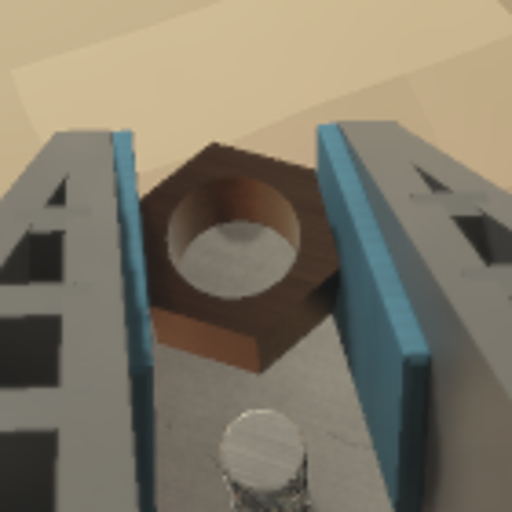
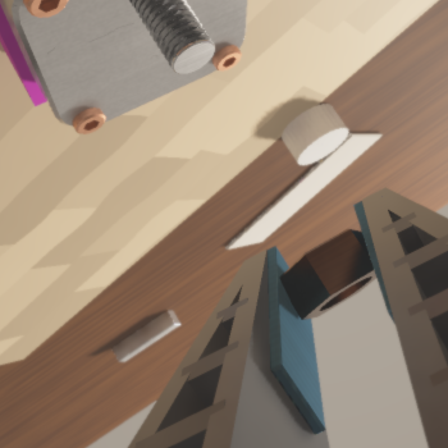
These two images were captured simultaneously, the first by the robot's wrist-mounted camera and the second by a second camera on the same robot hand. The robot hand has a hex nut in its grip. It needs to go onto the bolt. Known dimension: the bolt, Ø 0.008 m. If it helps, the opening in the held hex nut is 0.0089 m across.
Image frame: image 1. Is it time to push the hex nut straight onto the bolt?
Yes. It's lined up and straight, so guide it straight on.
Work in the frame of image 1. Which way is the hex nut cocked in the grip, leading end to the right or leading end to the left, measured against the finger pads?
Right
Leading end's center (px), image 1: (239, 278)
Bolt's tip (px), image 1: (263, 449)
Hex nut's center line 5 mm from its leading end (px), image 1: (234, 247)
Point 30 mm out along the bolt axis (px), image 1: (245, 321)
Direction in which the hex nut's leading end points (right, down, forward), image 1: [0.10, 0.54, 0.84]
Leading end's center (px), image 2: (320, 254)
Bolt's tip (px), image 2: (194, 58)
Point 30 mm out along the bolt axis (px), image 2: (293, 212)
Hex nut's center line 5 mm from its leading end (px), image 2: (339, 283)
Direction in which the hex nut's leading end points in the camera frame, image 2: [-0.52, -0.81, 0.28]
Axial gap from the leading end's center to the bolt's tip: 37.3 mm
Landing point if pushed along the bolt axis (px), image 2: (194, 58)
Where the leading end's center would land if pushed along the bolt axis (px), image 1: (263, 447)
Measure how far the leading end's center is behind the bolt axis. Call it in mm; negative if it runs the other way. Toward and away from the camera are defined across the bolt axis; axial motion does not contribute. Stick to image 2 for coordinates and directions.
+0.2
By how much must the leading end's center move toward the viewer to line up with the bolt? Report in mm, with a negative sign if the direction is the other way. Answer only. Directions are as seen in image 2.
+0.2
